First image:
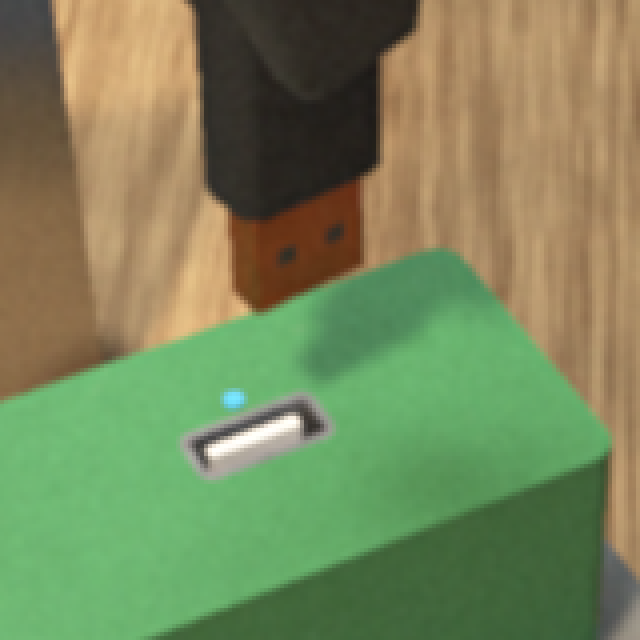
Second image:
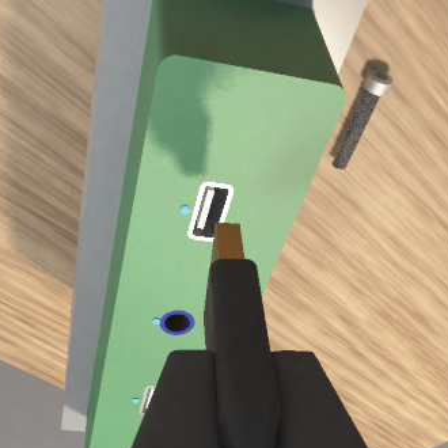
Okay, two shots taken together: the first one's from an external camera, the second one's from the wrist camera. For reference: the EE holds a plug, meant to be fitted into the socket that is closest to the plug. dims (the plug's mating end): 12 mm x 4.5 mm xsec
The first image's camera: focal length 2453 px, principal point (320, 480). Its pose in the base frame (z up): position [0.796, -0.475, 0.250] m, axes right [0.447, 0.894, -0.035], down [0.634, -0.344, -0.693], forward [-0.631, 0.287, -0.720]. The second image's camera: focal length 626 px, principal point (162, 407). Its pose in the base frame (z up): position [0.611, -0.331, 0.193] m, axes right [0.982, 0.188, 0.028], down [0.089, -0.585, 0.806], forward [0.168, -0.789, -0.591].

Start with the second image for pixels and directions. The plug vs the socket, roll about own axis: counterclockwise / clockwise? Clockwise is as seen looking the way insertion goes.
counterclockwise

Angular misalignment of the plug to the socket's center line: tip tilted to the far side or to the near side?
far side

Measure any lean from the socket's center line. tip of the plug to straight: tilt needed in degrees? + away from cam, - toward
-1.7°

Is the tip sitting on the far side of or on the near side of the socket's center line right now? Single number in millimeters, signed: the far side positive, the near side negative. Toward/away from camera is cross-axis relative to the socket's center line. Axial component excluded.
-4.9

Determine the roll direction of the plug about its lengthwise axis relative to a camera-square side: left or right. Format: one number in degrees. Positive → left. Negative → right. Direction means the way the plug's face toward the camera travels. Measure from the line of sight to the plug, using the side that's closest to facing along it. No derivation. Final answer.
-11.8

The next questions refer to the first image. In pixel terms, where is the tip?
(298, 280)

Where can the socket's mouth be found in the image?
(257, 435)

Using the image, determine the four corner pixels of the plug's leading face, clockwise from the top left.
(230, 292), (337, 243), (365, 267), (258, 318)

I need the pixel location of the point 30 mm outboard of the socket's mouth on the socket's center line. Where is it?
(239, 195)

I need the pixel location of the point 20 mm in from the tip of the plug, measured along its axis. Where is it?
(291, 102)

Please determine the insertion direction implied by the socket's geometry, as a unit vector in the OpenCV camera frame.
[0.04, 0.69, 0.72]

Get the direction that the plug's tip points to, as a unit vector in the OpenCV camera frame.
[0.02, 0.71, 0.70]

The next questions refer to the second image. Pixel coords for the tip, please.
(223, 249)

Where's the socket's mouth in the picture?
(210, 212)

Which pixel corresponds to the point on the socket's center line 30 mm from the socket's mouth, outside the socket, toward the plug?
(221, 314)

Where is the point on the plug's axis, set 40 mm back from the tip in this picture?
(243, 418)

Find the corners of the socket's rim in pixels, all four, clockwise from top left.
(205, 185), (229, 189), (214, 238), (191, 235)

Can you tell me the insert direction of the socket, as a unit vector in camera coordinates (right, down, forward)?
[-0.03, -0.81, 0.59]

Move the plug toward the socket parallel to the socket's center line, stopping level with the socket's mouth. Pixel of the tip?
(216, 191)

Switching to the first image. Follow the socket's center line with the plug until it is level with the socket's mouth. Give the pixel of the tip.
(305, 417)
